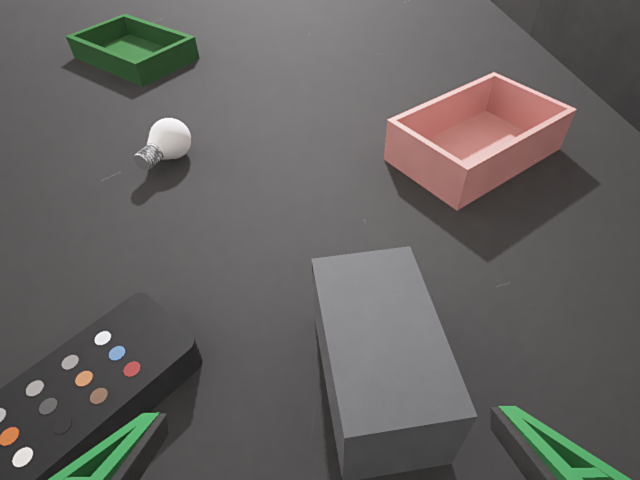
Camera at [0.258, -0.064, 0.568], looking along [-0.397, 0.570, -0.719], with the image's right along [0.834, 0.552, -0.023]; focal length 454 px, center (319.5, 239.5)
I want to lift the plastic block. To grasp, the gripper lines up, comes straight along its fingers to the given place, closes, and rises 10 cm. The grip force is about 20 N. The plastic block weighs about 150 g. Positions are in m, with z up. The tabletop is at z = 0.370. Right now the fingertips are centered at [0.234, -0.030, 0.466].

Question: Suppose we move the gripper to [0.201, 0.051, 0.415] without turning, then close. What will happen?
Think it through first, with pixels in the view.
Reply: Open fingertips: [282, 275] and [449, 272]
Their height above the table: 0.045 m
Way in: clear.
The fingers overlap it by 0.006 m from their tips.
Width at the pads: 0.046 m
Once gripped, the pads press on it about 10° from head-on.
Weight: about 150 g
Center of mass: [378, 356]
The pads can hold that.
Answer: It's held firmly, and lifts cleanly.
